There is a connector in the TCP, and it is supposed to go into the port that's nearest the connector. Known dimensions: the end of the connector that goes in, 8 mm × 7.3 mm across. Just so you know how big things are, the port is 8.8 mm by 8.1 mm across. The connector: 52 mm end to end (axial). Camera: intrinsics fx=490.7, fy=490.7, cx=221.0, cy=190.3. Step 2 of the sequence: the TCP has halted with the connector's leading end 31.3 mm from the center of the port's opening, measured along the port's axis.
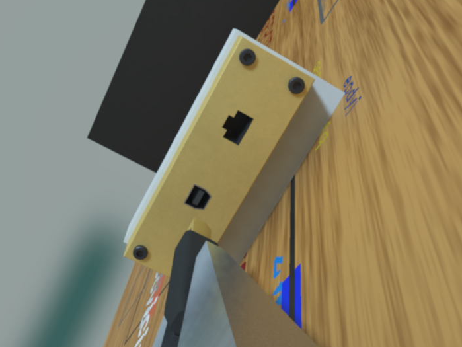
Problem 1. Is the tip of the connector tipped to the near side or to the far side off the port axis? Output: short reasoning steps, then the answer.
If it were straight, the connector would be seen about 23° from end-on
It's seen about 27° from end-on
Its rear end leans 27 - 23 = 4° to the far side, so its tip points to the near side
Answer: Near side

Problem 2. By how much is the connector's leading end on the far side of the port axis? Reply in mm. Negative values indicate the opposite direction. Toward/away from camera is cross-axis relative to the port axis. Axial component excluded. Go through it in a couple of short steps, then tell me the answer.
Tip at (198, 230), port at (198, 198)
Gap along the axis ≈ 31.3 mm
Pushed straight in, it lands at (198, 200)
Its miss has a component of 2.1 px to the far side
Scale that way ≈ 2.29 px/mm
Offset = 2.1 / 2.29 = 0.9 mm
Answer: 0.9

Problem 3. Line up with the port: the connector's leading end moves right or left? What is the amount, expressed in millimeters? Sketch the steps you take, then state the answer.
Tip at (198, 230), port at (198, 198)
Gap along the axis ≈ 31.3 mm
Pushed straight in, it lands at (198, 200)
Its miss has a component of 0.2 px left
Scale that way ≈ 2.44 px/mm
Offset = 0.2 / 2.44 = 0.1 mm
Answer: 0.1 mm right

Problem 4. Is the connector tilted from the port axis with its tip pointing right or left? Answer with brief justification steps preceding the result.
Tip at (198, 230)
10 mm back along its center line: (196, 244)
If it were straight, that would be at (198, 242)
The difference has a component of 1.3 px left
At about 3.02 px/mm, that's 1.3 / 3.02 = 0.4 mm
Its rear end leans asin(0.4 / 10) = 2° that way, so its tip points right
Answer: Right

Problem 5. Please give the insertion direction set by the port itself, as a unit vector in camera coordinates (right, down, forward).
[-0.04, -0.32, 0.95]

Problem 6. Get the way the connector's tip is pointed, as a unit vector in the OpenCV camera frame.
[0.00, -0.39, 0.92]
